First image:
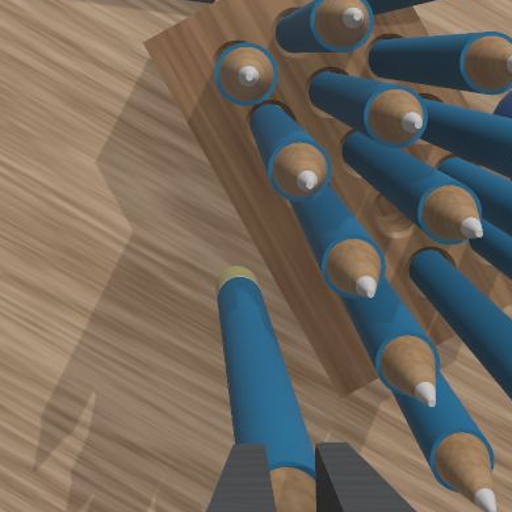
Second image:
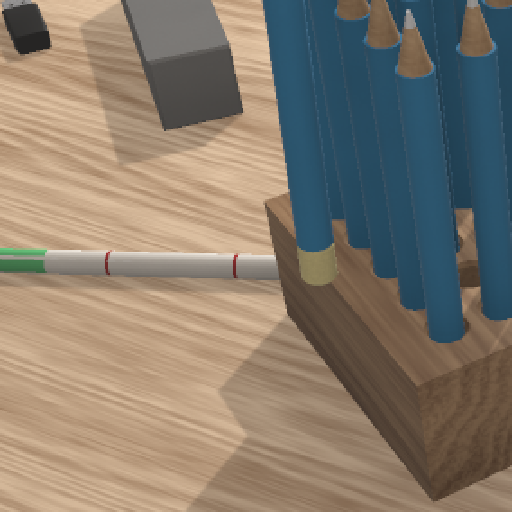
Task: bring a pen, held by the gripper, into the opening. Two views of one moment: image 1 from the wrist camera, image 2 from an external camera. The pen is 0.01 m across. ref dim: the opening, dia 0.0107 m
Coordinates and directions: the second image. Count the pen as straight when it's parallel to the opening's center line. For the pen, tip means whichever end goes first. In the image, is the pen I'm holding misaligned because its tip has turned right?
No

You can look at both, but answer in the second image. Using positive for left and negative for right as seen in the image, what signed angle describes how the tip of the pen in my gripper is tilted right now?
2.3°

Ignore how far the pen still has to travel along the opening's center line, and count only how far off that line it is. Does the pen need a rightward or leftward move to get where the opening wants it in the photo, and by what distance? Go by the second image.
Rightward, 42.2 mm

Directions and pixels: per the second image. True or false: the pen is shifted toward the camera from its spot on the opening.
True

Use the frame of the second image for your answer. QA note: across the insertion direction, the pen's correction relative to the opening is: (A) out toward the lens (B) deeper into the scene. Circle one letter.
B

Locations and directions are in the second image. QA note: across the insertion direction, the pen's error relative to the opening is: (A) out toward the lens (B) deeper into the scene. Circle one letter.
A
